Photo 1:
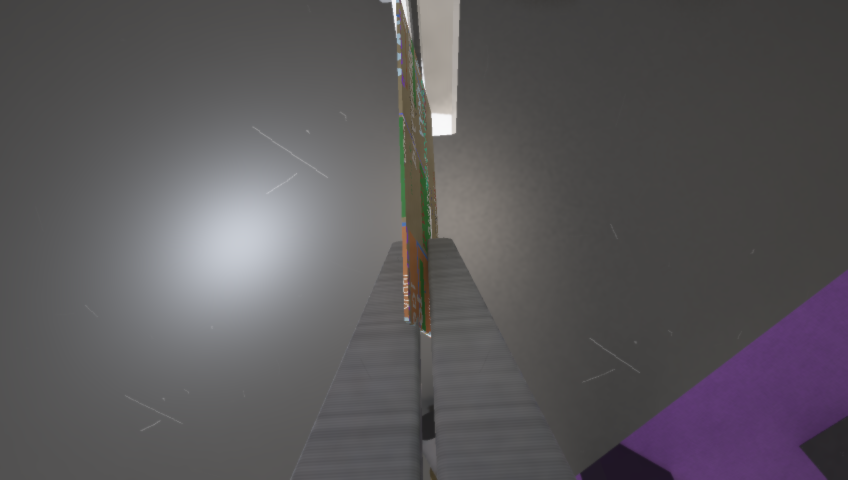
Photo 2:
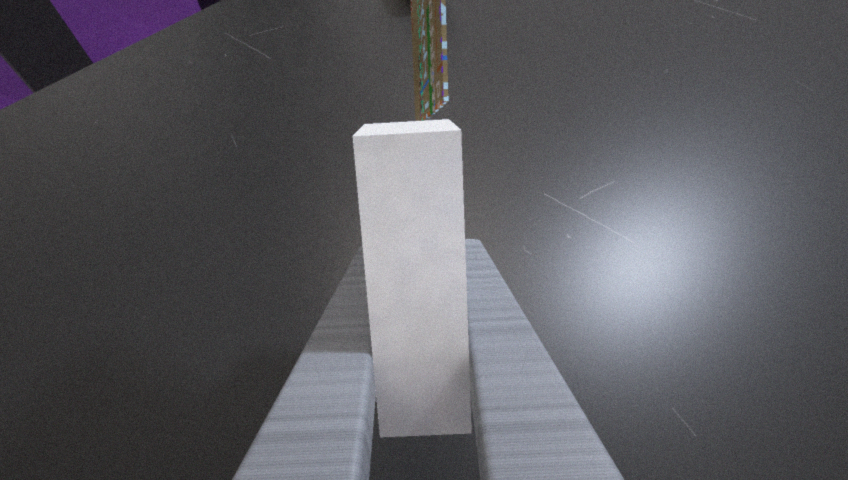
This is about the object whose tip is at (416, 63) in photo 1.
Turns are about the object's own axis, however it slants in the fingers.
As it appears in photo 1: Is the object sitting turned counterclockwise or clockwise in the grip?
Counterclockwise

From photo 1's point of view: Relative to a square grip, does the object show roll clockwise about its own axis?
No

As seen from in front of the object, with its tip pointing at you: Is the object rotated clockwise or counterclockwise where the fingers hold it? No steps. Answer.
Clockwise
